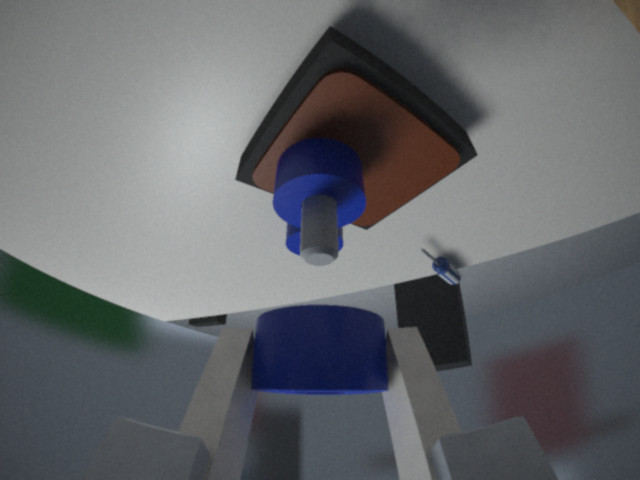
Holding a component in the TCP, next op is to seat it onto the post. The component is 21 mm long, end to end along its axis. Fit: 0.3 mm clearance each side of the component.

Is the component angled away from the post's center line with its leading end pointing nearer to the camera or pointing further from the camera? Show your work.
If it were straight, the component would be seen about 77° from end-on
It's seen about 75° from end-on
Its rear end leans 77 - 75 = 2° nearer to the camera, so its leading end points further from the camera
So: Further

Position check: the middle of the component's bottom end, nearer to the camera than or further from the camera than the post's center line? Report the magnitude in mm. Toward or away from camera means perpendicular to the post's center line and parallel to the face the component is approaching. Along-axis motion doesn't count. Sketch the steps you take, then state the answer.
Leading end at [320, 325], post at [319, 259]
Gap along the axis ≈ 26.6 mm
Pushed straight on, it lands at [320, 248]
Its miss has a component of 11.6 px nearer to the camera
Scale that way ≈ 1.28 px/mm
Offset = 11.6 / 1.28 = 9.1 mm
So: 9.1 mm nearer
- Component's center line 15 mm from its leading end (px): [319, 373]
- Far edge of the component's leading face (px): [320, 338]
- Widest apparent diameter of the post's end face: 29 px
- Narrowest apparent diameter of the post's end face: 13 px
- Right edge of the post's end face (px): [333, 259]
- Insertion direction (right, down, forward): [0.00, -0.87, 0.50]
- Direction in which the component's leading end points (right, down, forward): [0.01, -0.84, 0.53]
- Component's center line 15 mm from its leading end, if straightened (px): [320, 373]
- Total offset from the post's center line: 9.1 mm
